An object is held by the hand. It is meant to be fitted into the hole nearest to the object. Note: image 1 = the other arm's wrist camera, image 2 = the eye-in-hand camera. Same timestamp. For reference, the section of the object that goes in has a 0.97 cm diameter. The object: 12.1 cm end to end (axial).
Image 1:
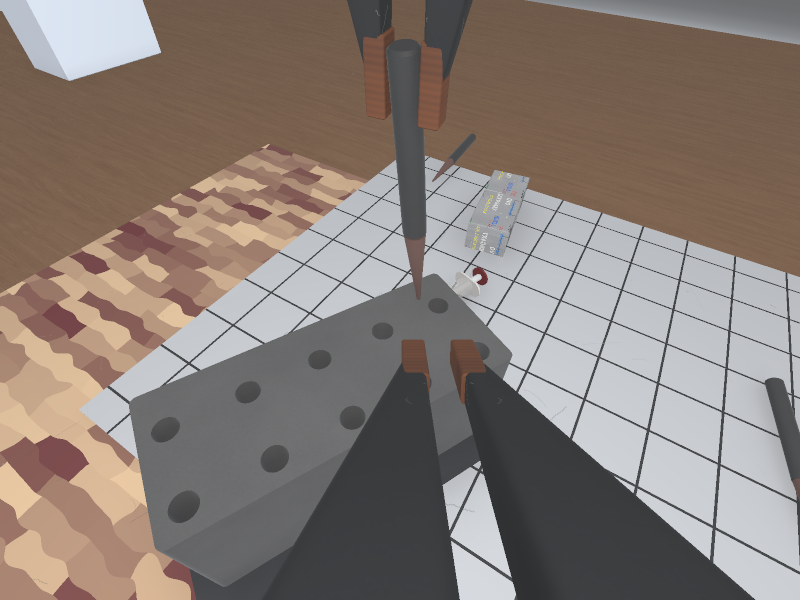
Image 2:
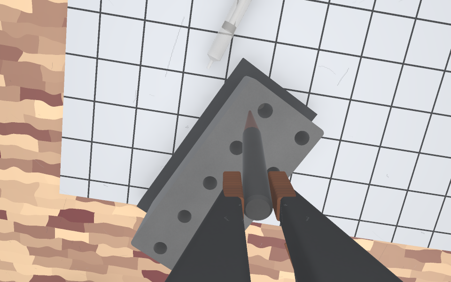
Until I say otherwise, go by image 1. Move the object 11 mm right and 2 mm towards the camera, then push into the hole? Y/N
No. Tilt the object's tail end 4.8 degrees right and 6.9 degrees away from the camera, pivoting on its tip. Then make that move, and guide it straight in.
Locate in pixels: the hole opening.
x=438, y=305
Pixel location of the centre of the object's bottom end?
x=418, y=298
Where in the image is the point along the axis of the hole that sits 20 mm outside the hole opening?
x=442, y=277
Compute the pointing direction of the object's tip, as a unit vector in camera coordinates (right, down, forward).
[0.07, 0.59, 0.80]
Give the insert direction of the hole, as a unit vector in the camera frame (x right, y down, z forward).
[-0.03, 0.68, 0.74]
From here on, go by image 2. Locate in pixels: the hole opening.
x=265, y=110
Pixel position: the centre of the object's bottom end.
x=249, y=111
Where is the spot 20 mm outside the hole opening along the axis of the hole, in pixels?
x=269, y=114
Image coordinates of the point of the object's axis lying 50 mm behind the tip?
x=251, y=136
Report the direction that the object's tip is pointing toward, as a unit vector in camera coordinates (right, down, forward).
[0.05, -0.36, 0.93]
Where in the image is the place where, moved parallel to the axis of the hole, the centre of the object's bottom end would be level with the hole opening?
x=249, y=111
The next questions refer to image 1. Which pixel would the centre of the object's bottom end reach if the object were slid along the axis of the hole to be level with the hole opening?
x=418, y=300
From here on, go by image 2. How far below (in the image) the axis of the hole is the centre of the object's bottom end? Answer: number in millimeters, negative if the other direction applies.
1
